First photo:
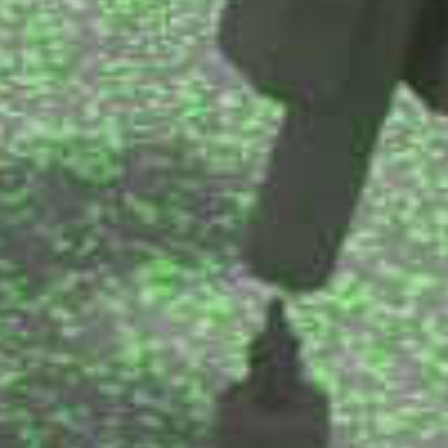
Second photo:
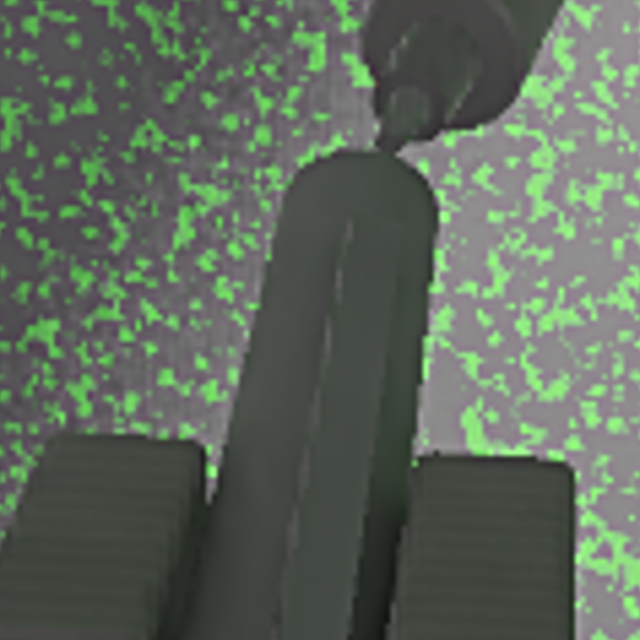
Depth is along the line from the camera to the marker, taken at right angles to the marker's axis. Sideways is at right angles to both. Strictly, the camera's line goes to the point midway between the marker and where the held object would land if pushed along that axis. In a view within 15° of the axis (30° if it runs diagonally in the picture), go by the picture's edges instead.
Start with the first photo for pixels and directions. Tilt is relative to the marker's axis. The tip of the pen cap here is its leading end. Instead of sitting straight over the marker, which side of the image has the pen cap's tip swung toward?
Left

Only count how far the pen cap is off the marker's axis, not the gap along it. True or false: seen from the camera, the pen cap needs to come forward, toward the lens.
False

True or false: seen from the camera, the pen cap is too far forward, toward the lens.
True

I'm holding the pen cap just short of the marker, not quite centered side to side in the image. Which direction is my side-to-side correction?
Leftward.

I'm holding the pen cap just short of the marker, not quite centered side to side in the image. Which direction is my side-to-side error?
Rightward.

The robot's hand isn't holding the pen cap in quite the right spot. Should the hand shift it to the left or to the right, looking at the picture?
It should shift it to the left.
